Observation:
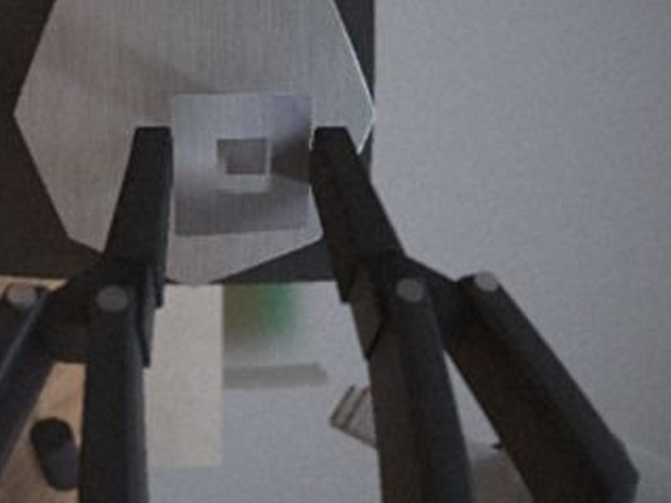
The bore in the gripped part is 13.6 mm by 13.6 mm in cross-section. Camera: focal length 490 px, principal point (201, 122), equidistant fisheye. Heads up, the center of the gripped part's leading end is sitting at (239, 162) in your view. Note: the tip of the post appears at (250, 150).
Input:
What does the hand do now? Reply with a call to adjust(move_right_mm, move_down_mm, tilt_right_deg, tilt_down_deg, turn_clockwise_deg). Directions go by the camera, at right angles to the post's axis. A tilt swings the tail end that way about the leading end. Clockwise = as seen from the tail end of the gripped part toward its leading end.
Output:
adjust(3.4, -1.9, -9, 0, 0)
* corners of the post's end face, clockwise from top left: (226, 126), (275, 126), (274, 174), (226, 174)
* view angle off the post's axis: 11 degrees
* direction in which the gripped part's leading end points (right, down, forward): [-0.16, -0.11, 0.98]
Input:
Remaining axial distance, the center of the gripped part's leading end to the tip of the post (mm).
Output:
Hard to tell when looking along the axis: about 0 to 11 mm. A side view would settle it.
